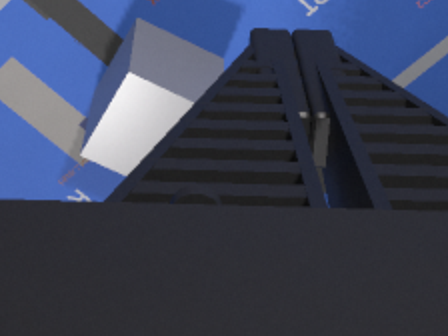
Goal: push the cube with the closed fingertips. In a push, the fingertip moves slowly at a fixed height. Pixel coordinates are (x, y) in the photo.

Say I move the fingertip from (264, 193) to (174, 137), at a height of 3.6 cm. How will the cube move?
It slides along with almost no turn.
